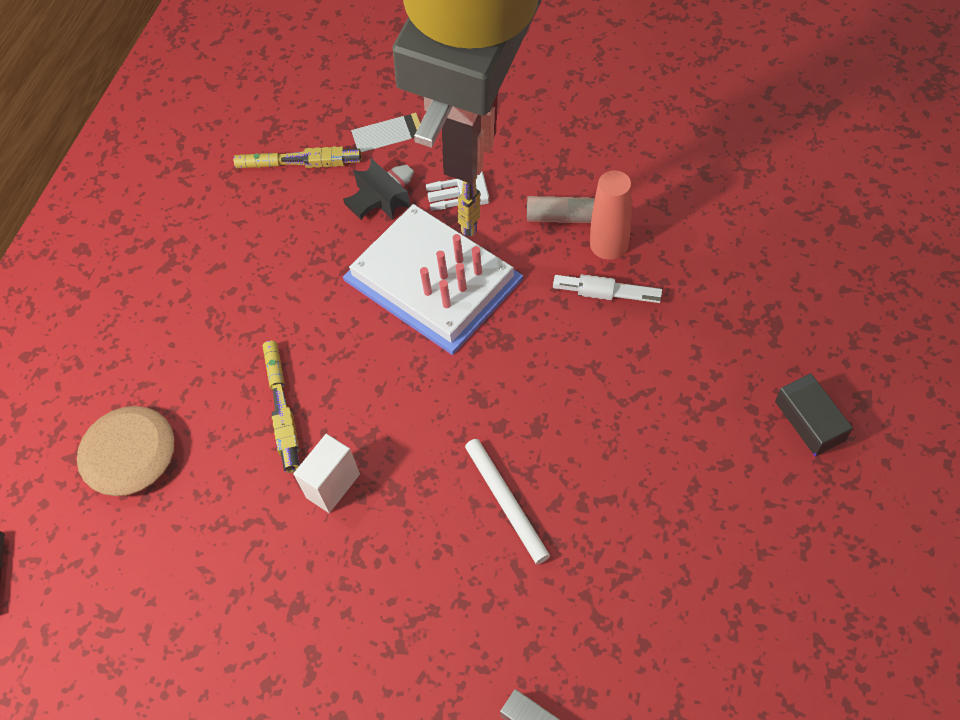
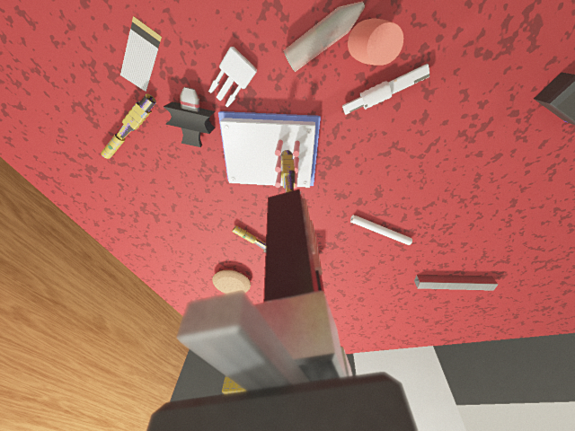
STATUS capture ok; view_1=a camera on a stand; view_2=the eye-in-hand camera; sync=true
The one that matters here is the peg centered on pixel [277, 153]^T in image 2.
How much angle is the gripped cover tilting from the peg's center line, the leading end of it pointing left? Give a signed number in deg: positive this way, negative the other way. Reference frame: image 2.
6
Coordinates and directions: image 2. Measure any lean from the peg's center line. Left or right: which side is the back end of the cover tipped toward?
Right
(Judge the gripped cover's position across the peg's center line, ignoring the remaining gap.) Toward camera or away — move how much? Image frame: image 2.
5.0 mm away from the camera.
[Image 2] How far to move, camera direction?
5.0 mm away from the camera.
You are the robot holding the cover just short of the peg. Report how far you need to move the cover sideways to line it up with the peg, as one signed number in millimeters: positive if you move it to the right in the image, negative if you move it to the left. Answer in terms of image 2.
-8.1 mm
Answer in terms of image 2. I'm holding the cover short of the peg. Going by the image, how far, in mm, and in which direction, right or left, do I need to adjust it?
8.1 mm, left
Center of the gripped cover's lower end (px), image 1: (469, 229)
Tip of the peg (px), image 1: (456, 237)
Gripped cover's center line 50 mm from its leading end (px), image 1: (469, 185)
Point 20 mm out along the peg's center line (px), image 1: (454, 218)
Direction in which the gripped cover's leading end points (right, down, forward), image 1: [-0.01, 0.41, 0.91]
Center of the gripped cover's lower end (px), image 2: (286, 155)
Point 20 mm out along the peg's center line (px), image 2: (275, 162)
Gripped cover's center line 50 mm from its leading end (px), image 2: (289, 187)
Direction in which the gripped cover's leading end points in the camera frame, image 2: [-0.04, -0.63, 0.77]
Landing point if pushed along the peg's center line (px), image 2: (287, 149)
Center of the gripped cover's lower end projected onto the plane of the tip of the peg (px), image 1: (470, 240)
